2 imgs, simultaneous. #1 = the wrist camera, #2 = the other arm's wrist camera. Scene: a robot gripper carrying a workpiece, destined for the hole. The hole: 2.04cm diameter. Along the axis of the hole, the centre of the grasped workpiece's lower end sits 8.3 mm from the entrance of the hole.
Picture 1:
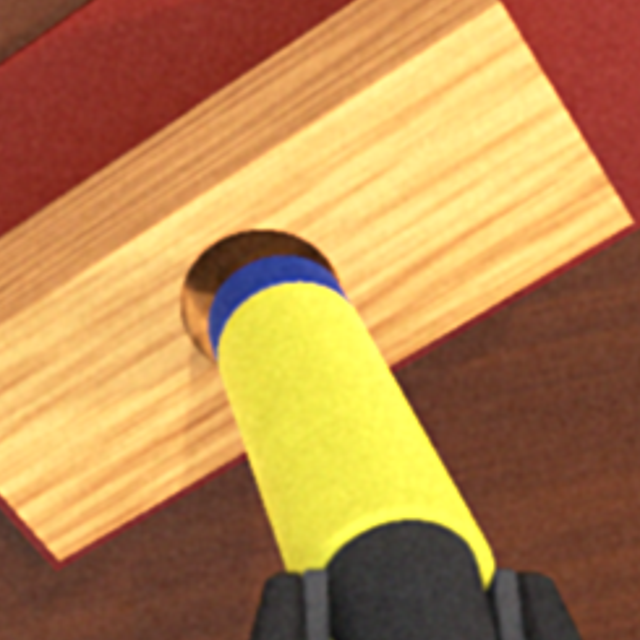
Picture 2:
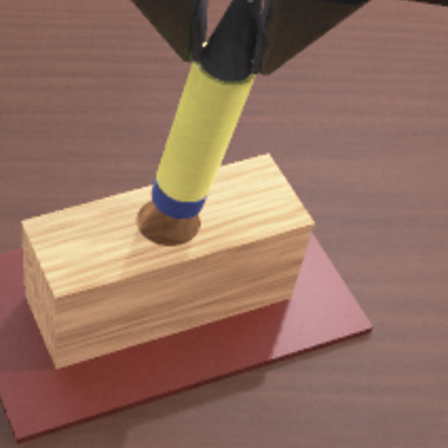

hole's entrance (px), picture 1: (261, 304)
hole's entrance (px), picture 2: (168, 221)
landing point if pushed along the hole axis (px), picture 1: (273, 289)
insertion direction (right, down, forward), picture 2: [0.00, 0.54, 0.84]
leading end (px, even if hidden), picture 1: (276, 317)
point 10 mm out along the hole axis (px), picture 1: (264, 339)
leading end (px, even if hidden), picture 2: (176, 199)
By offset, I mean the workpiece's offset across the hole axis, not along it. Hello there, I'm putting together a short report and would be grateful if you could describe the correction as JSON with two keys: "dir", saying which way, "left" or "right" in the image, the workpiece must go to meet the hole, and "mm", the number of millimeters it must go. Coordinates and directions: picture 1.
{"dir": "left", "mm": 2}
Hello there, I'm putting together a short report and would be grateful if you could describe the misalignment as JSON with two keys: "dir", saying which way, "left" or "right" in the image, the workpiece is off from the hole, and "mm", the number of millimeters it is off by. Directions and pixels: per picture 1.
{"dir": "right", "mm": 2}
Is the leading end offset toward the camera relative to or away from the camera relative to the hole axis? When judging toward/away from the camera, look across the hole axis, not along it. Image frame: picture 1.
toward
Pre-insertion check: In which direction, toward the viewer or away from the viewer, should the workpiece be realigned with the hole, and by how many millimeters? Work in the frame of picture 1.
Away from the viewer, 2 mm
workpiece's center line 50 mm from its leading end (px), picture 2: (220, 77)
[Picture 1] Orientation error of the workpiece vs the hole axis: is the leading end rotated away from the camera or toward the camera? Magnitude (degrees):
toward, 1 degree
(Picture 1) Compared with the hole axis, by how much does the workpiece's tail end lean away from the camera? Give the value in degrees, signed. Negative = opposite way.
1
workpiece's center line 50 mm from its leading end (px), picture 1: (382, 554)
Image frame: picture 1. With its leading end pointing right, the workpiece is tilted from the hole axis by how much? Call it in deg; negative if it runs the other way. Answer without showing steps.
-8
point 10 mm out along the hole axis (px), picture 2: (171, 199)
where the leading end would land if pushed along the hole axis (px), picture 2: (174, 217)
